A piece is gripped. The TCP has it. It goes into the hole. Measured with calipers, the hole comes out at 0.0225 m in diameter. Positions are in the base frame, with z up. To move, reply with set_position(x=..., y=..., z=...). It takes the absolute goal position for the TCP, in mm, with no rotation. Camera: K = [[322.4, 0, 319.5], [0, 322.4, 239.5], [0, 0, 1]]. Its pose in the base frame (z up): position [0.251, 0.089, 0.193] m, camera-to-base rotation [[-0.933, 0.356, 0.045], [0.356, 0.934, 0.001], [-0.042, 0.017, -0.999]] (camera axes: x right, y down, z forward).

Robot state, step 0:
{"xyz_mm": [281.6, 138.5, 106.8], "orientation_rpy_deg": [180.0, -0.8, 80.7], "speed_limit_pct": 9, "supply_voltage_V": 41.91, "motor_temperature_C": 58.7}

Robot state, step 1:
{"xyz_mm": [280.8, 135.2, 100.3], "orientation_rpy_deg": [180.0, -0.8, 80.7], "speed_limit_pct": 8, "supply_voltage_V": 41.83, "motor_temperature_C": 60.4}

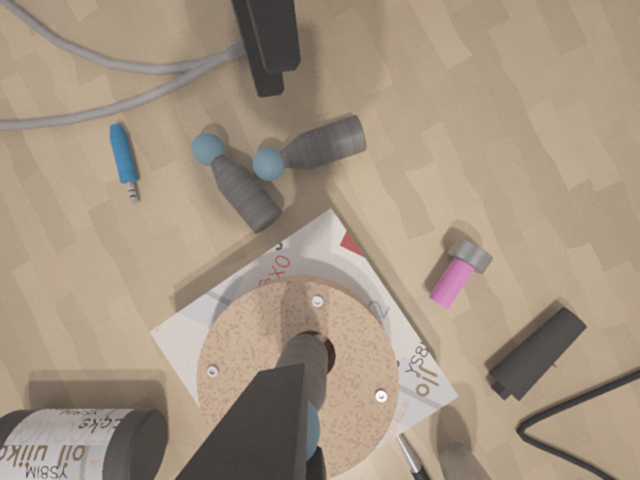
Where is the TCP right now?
[280.8, 135.2, 100.3]

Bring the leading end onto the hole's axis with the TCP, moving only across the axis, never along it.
set_position(x=278.3, y=135.7, z=100.3)

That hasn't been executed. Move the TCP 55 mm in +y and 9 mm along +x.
set_position(x=289.8, y=190.2, z=100.3)
